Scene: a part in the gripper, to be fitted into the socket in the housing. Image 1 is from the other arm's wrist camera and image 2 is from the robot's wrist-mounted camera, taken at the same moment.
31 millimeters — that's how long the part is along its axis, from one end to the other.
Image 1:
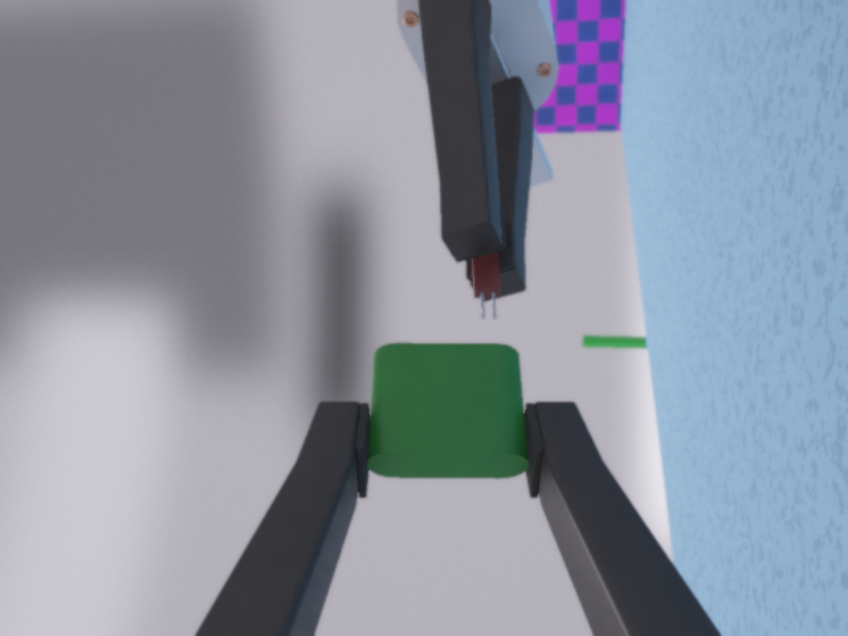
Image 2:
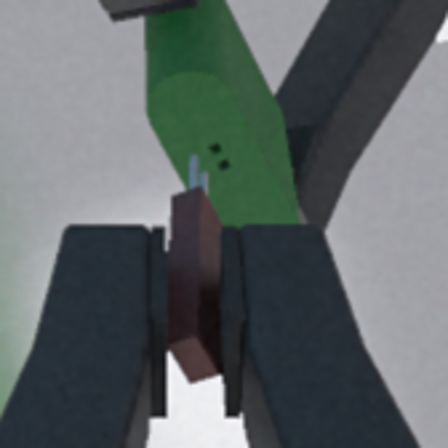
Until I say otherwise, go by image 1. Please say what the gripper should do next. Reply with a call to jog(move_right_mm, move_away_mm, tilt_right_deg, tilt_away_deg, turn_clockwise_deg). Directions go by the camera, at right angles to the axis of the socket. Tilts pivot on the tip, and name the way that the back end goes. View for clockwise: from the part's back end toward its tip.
jog(-6.8, -0.7, 1, -4, 0)
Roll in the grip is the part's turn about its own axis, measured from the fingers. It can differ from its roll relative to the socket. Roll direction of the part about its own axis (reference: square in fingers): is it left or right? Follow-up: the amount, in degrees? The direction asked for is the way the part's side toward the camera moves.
right, 25.2°
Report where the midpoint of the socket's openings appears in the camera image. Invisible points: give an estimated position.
x=459, y=356
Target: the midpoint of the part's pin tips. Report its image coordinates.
x=489, y=318
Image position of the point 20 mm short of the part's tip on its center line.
x=484, y=257
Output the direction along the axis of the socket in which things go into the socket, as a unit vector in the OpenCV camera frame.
[-0.01, 0.78, -0.63]
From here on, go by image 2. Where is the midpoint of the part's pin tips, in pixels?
x=199, y=166
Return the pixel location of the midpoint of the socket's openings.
x=220, y=157
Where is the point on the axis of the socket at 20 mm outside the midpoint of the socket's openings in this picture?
x=230, y=262
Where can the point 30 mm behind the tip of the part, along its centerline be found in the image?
x=193, y=357
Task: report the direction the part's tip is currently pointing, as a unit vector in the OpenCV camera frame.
[0.04, -0.52, 0.85]
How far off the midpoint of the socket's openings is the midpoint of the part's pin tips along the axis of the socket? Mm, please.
10.8 mm
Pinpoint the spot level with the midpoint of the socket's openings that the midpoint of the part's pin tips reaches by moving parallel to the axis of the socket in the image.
x=195, y=113
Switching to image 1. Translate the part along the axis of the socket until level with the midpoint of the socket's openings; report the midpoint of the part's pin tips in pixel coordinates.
x=491, y=357
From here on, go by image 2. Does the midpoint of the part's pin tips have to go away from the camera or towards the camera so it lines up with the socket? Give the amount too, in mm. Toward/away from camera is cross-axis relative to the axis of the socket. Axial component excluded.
away, 6.4 mm
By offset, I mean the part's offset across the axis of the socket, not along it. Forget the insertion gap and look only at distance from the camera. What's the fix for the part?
Move it away from the camera.
